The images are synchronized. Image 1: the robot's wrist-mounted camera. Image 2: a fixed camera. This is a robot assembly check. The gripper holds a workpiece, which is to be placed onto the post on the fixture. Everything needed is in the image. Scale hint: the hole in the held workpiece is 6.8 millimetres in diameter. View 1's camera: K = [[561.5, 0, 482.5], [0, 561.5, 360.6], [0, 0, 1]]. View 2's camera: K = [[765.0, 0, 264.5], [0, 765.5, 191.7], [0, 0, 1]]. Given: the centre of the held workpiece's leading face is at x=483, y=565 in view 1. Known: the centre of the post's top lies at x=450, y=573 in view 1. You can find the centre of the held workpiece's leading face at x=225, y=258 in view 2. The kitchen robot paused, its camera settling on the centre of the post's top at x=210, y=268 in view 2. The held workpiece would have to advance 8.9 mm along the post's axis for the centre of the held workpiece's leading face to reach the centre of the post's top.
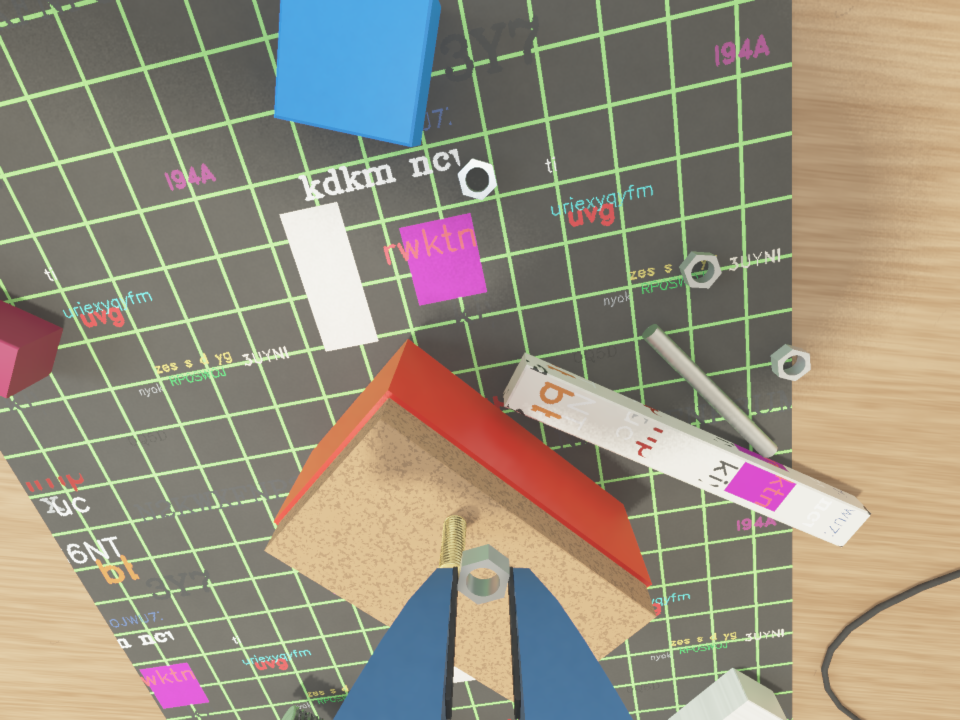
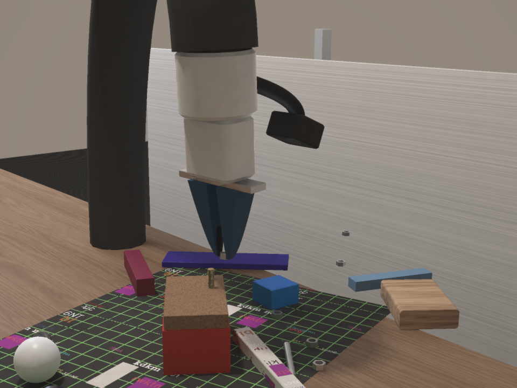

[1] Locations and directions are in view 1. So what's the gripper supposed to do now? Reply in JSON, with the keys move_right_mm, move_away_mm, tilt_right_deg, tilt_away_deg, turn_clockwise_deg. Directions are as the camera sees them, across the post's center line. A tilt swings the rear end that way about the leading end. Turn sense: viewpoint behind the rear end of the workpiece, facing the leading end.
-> {"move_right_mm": -7.0, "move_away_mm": 10.8, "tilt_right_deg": 1, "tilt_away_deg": 4, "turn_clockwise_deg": 0}

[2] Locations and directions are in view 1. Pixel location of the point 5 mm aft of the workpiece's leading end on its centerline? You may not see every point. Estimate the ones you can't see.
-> x=483, y=581

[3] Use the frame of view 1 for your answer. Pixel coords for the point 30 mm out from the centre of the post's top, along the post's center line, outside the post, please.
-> x=440, y=696

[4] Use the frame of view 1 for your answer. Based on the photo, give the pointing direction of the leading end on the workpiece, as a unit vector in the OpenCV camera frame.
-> [0.02, -0.31, 0.95]

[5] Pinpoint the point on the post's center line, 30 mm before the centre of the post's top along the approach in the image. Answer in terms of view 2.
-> x=210, y=235

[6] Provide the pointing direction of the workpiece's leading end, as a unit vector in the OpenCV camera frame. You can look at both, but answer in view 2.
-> [-0.05, 0.98, 0.17]

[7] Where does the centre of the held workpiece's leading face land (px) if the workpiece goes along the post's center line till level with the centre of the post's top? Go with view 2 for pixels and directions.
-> x=225, y=268

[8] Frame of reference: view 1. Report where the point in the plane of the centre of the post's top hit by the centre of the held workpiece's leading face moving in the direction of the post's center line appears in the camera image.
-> x=483, y=536
